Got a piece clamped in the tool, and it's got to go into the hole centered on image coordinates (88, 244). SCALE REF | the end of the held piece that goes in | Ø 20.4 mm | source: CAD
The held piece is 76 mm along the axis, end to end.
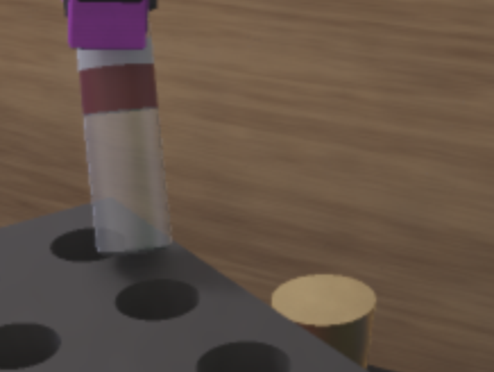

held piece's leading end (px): (135, 250)
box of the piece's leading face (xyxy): [101, 245, 168, 255]
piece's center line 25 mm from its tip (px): (125, 158)
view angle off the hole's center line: 64.2°
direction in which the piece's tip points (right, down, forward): [0.10, 0.99, -0.03]
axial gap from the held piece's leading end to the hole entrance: 4.3 mm
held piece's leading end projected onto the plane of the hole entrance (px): (136, 264)
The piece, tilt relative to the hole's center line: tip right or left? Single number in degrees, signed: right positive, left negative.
0.9
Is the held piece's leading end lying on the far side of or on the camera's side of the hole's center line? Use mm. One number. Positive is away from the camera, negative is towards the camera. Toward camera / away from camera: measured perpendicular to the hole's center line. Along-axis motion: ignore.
-15.2
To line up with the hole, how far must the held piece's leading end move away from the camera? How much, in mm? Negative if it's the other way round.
15.2
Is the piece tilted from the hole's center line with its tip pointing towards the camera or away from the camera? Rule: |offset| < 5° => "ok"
towards
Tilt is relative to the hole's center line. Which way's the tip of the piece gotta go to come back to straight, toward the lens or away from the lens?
Away
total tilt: 21.0°
